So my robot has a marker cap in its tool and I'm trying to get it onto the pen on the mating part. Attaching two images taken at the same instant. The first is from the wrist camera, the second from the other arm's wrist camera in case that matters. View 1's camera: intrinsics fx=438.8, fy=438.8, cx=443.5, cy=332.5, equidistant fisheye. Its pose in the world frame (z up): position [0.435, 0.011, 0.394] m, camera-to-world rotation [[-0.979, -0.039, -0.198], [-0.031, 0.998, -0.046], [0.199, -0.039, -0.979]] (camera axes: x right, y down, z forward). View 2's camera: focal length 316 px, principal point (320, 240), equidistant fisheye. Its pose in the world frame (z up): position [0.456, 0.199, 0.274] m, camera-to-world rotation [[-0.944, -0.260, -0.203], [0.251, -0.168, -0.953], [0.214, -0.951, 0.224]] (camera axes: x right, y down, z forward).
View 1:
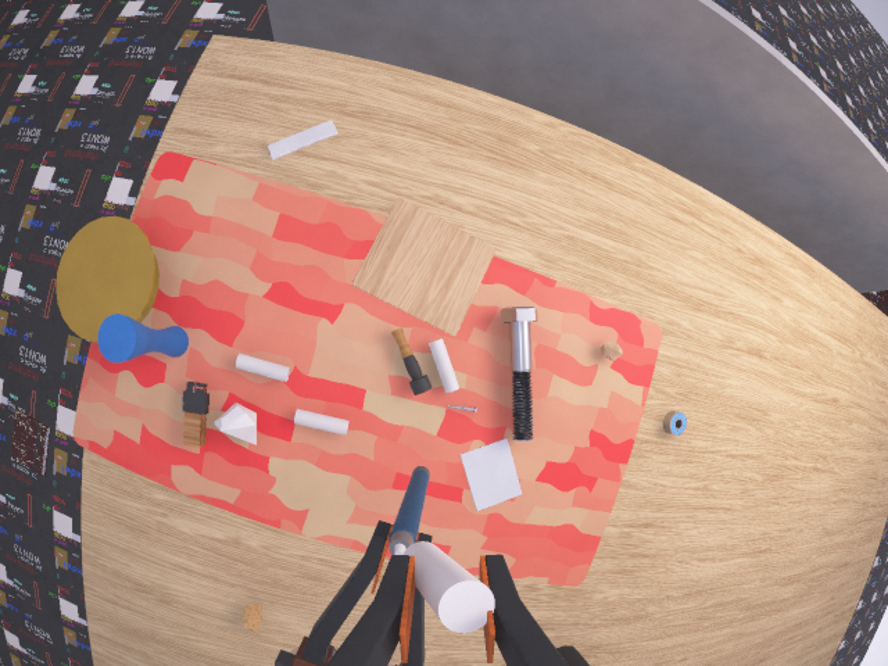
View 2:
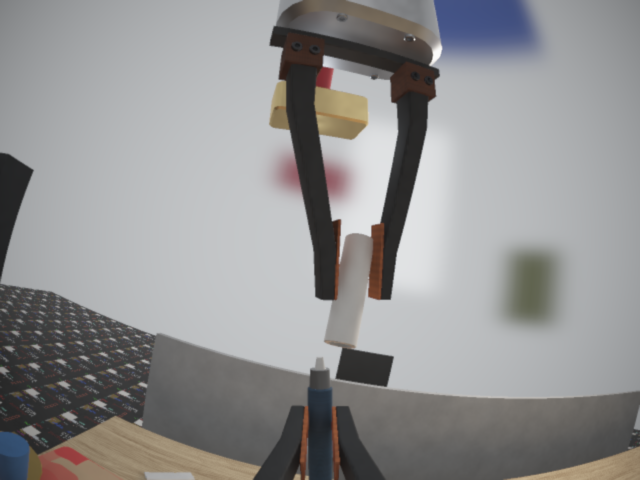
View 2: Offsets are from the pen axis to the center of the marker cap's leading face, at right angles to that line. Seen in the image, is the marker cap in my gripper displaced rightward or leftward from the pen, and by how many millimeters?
Rightward, 7.9 mm
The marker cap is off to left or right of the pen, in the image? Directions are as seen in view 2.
Right
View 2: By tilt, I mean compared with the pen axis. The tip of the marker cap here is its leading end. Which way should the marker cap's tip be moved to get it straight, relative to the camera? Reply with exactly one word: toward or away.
away
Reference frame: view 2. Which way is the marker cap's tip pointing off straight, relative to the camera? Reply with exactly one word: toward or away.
toward
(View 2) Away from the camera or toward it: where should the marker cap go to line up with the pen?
Toward it
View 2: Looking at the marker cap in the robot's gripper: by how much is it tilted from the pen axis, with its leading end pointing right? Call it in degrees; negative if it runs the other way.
-12
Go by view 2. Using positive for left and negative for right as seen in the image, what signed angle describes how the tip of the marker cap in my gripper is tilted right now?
12°
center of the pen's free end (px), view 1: (398, 554)
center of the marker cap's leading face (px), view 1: (422, 560)
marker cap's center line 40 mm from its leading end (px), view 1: (457, 597)
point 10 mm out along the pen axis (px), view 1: (394, 567)
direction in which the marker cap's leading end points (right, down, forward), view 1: [-0.26, 0.26, 0.93]
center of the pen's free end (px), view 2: (319, 356)
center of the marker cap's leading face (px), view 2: (339, 344)
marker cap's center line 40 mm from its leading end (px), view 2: (356, 255)
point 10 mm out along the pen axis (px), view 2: (319, 331)
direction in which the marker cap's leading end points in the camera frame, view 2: [-0.21, 0.87, -0.44]
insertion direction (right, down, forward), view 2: [0.00, 0.98, -0.20]
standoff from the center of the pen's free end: 4.4 mm
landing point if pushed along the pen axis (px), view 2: (339, 355)
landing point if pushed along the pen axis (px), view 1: (423, 554)
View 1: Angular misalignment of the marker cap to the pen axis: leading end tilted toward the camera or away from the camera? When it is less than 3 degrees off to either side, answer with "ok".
away
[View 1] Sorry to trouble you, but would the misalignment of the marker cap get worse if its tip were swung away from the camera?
Yes
